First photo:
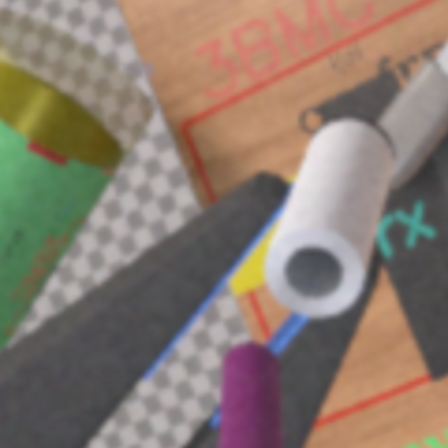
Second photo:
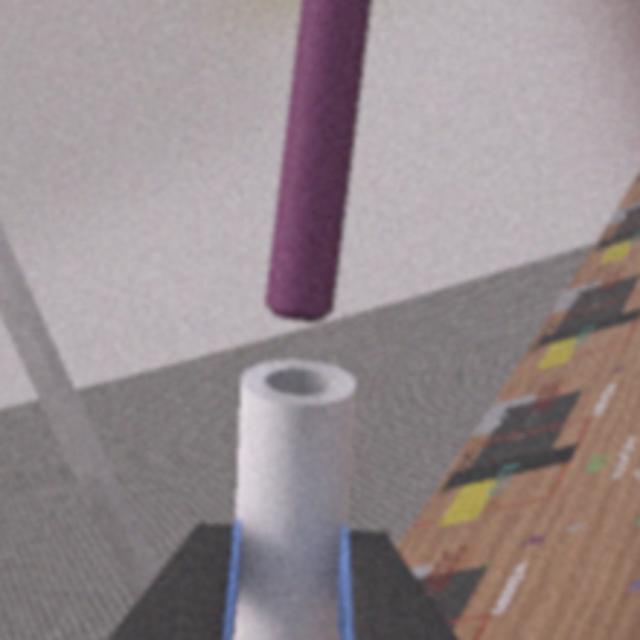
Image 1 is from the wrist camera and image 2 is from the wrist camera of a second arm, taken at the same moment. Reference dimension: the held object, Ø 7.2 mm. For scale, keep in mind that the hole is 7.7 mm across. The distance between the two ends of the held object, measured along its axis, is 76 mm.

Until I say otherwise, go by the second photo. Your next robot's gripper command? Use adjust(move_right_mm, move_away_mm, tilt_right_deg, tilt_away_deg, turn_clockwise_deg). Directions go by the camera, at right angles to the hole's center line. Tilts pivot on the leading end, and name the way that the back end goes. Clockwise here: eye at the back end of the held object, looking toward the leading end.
adjust(0.5, 10.0, -4, -12, 0)
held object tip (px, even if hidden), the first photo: [250, 364]
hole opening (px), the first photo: [313, 272]
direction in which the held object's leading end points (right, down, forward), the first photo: [-0.02, -0.20, 0.98]
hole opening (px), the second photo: [298, 381]
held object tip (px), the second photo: [297, 317]
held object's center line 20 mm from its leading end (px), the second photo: [321, 123]
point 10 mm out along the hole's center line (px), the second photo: [302, 298]
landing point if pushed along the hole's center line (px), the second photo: [292, 418]
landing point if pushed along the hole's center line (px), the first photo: [266, 322]
